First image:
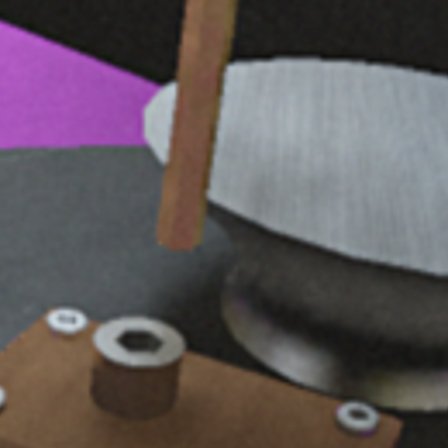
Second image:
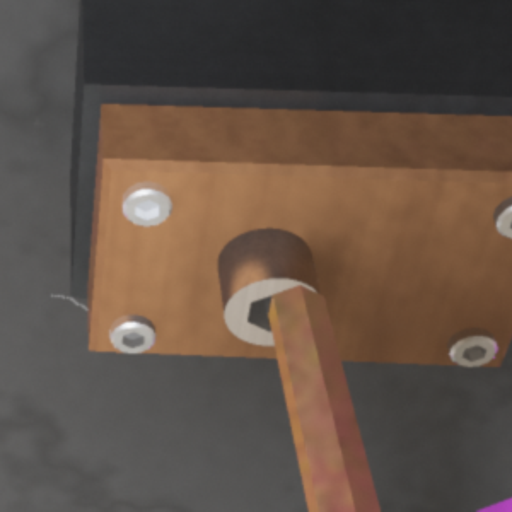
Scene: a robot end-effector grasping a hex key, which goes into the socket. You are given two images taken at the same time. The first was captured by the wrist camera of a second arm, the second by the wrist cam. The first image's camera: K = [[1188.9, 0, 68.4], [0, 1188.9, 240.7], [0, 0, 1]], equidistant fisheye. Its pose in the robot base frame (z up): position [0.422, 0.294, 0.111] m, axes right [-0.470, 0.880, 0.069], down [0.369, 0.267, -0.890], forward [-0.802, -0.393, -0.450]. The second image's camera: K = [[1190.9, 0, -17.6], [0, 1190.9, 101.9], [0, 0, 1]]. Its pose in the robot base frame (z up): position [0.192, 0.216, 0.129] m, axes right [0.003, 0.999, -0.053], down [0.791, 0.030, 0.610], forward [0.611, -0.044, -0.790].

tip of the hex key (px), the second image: [295, 303]
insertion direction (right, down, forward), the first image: [-0.07, 0.89, 0.45]
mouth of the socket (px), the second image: [274, 313]
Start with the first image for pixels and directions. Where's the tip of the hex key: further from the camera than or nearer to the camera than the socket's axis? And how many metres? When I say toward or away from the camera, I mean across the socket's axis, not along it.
0.0112 m further
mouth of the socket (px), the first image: [139, 341]
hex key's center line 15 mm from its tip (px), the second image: [321, 413]
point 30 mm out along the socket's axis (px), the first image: [163, 126]
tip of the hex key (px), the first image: [178, 242]
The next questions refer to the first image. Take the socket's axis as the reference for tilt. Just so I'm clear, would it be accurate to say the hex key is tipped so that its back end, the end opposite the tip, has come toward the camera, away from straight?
No
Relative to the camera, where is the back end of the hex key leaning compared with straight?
Away from the camera
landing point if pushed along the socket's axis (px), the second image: [282, 241]
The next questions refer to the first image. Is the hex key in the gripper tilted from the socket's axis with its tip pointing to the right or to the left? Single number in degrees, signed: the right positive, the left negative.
-1
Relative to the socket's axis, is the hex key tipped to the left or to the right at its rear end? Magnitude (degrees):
1 degree right
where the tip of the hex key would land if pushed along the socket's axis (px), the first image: [170, 302]
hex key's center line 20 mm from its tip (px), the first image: [198, 101]
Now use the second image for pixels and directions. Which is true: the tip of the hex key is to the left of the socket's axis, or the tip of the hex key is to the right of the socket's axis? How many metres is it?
0.0025 m right
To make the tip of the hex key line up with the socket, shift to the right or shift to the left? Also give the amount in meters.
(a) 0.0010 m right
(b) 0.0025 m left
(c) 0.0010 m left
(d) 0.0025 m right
b
